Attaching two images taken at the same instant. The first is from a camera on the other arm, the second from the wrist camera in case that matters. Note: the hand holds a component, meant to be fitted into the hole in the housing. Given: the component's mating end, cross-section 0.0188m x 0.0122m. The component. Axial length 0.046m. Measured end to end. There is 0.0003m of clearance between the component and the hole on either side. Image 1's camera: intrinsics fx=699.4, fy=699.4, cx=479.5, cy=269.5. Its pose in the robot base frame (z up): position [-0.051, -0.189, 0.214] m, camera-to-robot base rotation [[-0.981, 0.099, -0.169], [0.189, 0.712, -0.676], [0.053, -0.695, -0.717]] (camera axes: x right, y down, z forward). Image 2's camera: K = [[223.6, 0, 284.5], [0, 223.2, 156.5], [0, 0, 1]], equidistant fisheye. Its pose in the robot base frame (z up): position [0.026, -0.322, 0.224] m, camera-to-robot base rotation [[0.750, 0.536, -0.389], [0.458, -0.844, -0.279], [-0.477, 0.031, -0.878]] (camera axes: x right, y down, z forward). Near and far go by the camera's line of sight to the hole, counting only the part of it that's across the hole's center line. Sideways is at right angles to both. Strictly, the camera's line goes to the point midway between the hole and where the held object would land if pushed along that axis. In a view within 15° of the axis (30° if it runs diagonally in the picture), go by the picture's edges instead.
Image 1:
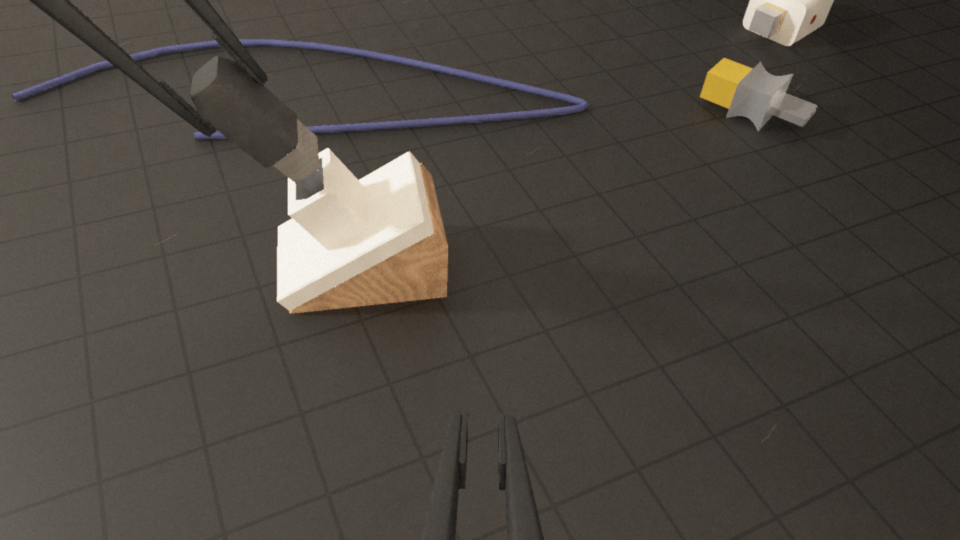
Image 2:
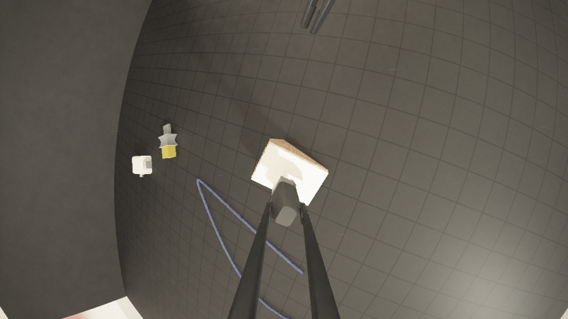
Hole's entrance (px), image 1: (309, 180)
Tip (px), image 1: (306, 161)
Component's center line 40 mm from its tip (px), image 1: (218, 88)
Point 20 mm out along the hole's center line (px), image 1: (273, 145)
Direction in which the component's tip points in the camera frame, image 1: [0.53, 0.49, 0.69]
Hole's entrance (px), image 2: (287, 188)
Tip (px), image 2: (282, 187)
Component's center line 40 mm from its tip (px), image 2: (285, 212)
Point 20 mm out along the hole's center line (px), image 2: (286, 198)
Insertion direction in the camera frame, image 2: [0.02, -0.30, 0.95]
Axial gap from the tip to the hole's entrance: 0.9 cm
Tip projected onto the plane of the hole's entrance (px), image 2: (282, 182)
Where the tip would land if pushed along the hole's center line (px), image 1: (322, 178)
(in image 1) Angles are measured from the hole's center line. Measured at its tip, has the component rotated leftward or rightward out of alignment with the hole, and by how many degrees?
Rightward, 5°
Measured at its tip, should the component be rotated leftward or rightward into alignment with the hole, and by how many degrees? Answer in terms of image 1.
Leftward, 5°
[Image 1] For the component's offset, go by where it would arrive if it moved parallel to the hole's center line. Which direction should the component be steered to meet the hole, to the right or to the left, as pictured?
It should be steered to the left.
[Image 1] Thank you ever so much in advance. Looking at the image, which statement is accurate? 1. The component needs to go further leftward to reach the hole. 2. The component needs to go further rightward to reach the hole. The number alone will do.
1
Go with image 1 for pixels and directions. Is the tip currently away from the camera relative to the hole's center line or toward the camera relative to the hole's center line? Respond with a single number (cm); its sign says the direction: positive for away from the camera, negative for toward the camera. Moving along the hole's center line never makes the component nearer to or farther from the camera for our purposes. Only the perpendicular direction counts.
-0.5
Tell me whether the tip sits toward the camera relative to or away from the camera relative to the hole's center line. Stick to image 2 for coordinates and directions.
Toward
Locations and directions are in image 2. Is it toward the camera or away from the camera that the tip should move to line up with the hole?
Away
